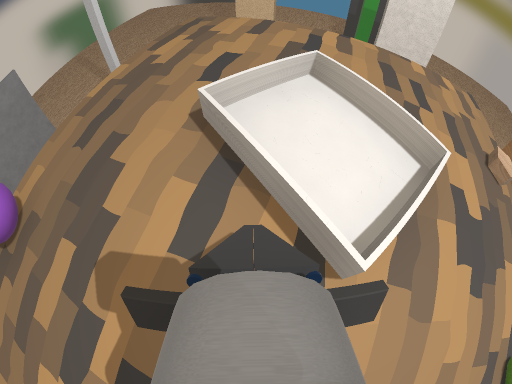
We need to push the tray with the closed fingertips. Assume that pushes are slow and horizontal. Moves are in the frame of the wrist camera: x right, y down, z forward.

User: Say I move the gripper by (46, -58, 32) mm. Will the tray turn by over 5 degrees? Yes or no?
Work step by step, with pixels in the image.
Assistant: The push goes from (253, 231) to (316, 143).
In the image, it goes mostly up.
The center of mass is at (330, 133). Projected to the push's height, it's at (331, 128).
The push's line passes through the center of mass.
Pushing up, through the center of mass, slides it with almost no turn.
Answer: No
